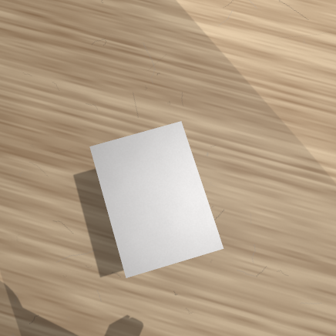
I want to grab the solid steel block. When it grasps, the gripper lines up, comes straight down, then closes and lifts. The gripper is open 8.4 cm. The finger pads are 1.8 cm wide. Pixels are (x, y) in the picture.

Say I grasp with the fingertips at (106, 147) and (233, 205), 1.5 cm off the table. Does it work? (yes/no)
no
